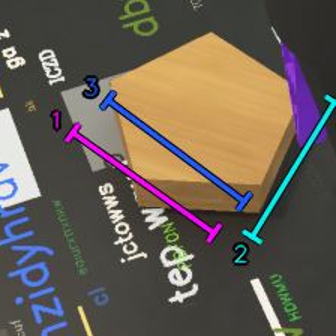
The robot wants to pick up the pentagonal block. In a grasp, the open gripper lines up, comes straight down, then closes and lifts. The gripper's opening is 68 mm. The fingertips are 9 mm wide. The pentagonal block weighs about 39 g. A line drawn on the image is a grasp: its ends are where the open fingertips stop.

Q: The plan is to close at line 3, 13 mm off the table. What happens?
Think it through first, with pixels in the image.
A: Open fingertips: (108, 100) and (244, 201)
Way in: a finger hits the pentagonal block at (115, 84).
Answer: A finger hits the pentagonal block on the way in.
